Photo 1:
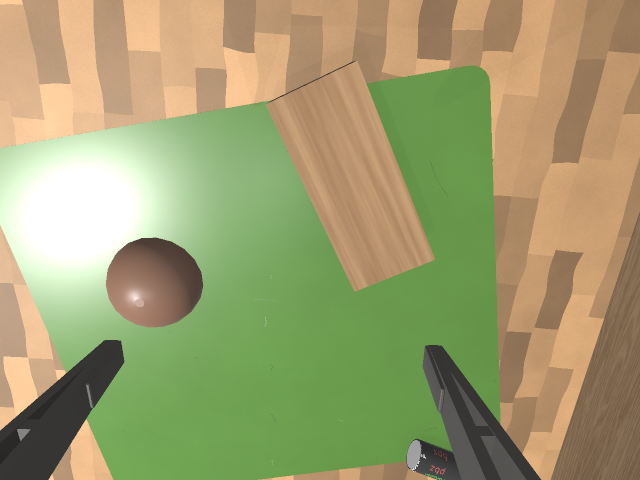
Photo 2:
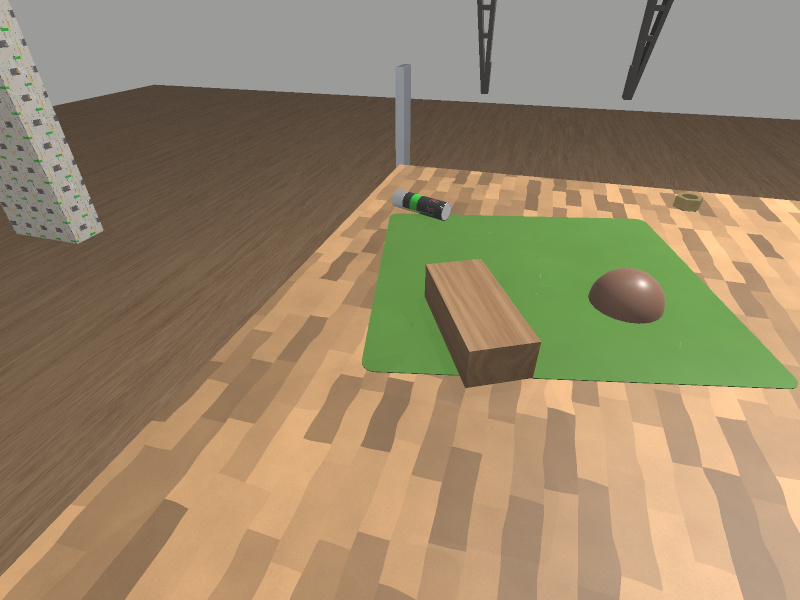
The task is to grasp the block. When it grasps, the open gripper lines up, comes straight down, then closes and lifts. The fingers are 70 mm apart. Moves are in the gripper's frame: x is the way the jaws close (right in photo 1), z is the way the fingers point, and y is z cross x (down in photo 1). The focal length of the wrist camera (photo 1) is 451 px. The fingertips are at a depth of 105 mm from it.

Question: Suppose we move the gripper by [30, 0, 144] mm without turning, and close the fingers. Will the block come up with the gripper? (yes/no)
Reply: yes

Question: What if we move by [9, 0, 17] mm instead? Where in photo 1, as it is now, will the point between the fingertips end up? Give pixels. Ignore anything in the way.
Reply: [314, 316]

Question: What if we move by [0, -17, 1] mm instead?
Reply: [272, 287]

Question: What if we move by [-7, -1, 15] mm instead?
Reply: [253, 316]

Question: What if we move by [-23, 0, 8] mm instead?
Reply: [182, 332]

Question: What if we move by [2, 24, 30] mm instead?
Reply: [291, 362]

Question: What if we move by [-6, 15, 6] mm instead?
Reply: [255, 389]

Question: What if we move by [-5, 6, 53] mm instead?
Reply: [274, 278]

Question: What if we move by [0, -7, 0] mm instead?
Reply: [272, 327]
